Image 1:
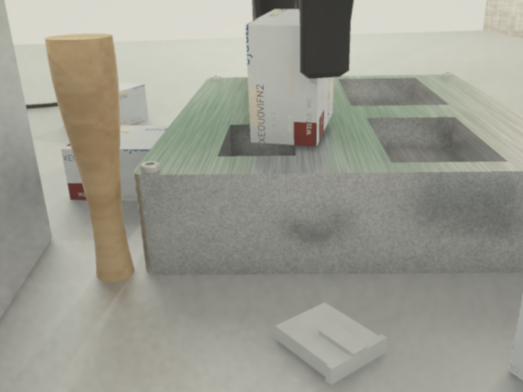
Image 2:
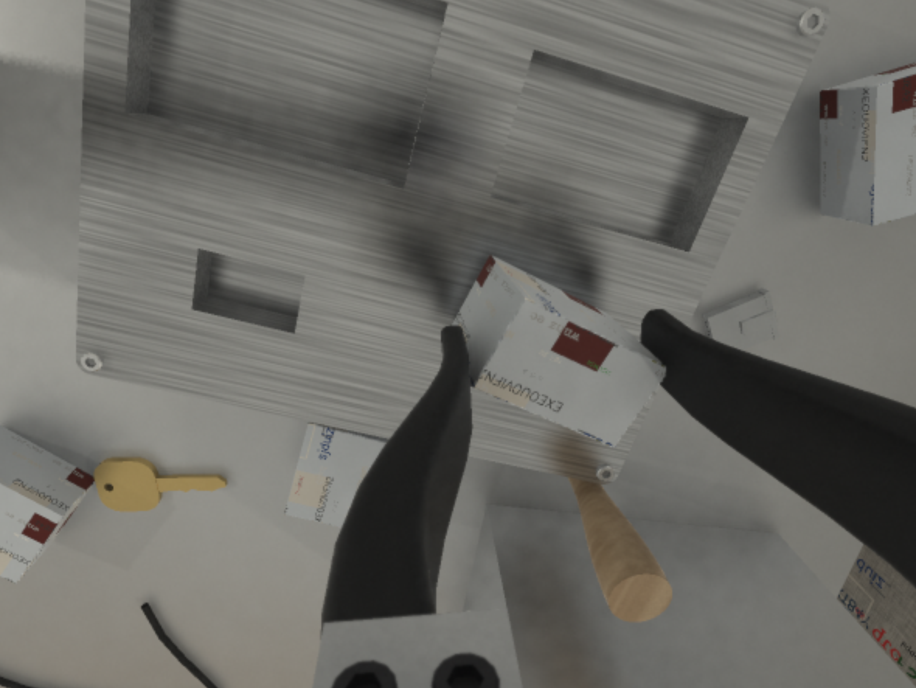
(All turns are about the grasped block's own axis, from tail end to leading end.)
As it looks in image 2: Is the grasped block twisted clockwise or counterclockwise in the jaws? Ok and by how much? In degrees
31° clockwise

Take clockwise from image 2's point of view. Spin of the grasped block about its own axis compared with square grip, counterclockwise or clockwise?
clockwise

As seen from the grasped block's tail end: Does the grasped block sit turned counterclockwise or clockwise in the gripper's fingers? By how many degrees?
31° clockwise
